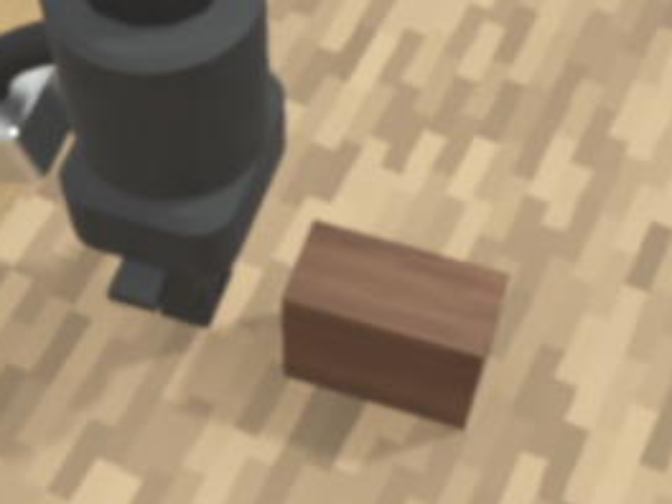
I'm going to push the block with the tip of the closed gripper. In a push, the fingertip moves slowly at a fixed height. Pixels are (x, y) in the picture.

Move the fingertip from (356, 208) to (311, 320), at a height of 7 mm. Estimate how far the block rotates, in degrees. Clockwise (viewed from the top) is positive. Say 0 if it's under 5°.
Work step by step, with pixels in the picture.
In the picture, it goes mostly down.
The center of mass is at (391, 327). Projected to the push's height, it's at (387, 355).
The push's line passes left of the center of mass.
Pushing down, left of the center of mass, turns it counterclockwise.
Answer: -43
